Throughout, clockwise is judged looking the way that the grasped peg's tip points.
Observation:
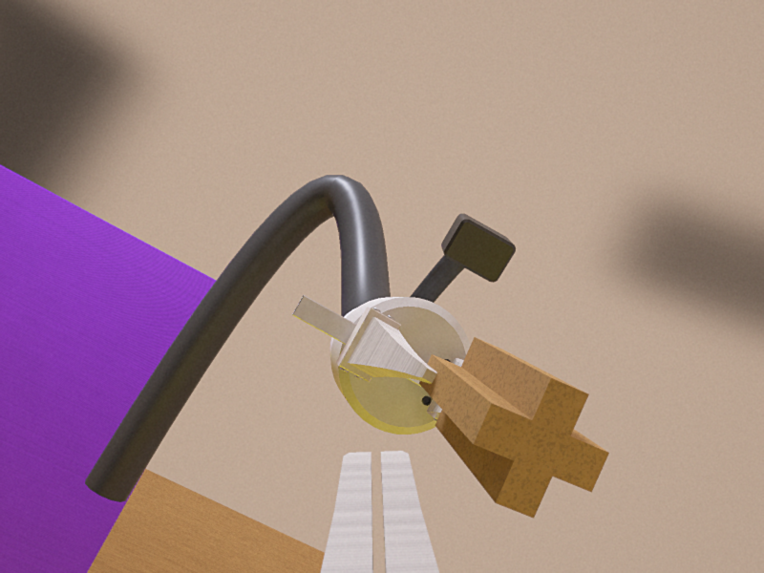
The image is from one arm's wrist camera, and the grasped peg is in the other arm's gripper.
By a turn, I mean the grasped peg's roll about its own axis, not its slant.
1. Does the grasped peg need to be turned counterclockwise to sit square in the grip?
yes
